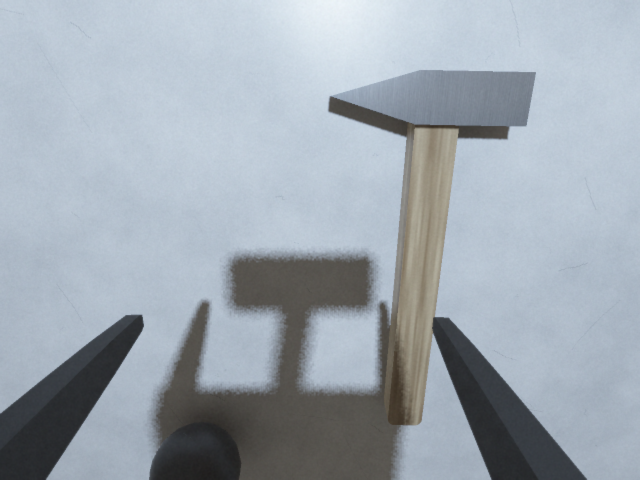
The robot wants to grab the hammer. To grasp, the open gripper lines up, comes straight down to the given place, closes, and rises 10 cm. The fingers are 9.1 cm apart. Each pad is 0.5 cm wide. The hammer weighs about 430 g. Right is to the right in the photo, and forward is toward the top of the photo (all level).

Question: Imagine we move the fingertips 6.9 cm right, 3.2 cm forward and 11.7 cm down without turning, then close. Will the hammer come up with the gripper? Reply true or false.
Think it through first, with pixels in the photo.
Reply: Open fingertips: (344, 163) and (507, 164)
Their height above the table: 0.6 cm
Way in: clear.
The fingers overlap it by 1.3 cm from their tips.
Width at the pads: 2.2 cm
Once gripped, the pads press on it head-on.
Weight: about 430 g
Center of mass: (439, 123), 2.2 cm horizontally from the middle of where it's gripped
The pads can hold that.
Answer: true
